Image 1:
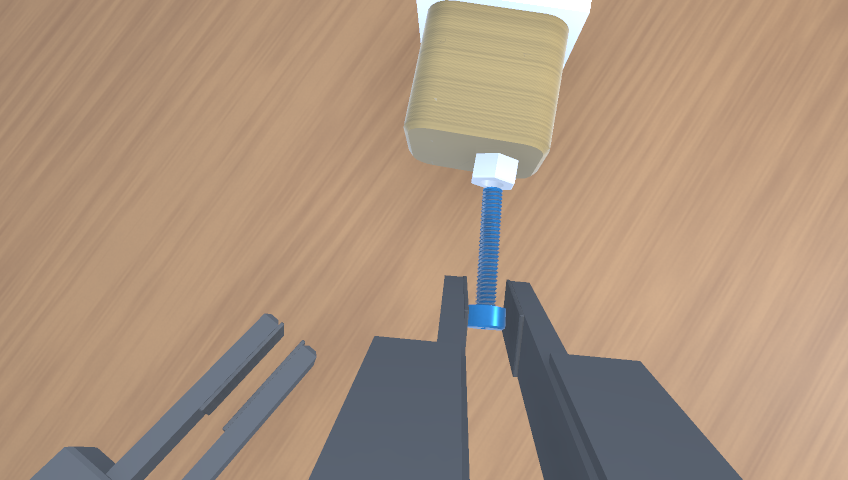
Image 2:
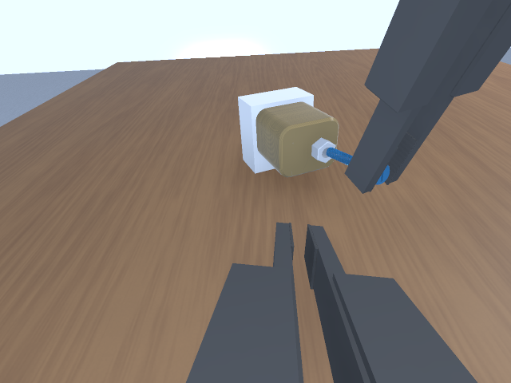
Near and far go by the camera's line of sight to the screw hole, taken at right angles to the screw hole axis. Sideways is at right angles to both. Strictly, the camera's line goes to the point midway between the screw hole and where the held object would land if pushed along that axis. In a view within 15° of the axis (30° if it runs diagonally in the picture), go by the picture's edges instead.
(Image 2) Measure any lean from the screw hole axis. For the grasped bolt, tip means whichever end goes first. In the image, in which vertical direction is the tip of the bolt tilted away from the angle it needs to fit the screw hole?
Down

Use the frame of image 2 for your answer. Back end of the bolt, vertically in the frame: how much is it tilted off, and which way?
7°, up

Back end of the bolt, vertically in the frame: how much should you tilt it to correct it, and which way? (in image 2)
7°, down

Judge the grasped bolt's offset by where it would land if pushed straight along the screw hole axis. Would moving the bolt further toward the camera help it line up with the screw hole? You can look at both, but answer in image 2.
No

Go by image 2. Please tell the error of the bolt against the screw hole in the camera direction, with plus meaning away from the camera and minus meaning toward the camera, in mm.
-1 mm

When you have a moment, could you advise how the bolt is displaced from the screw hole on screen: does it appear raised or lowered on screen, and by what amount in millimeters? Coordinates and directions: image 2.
Raised, 2 mm
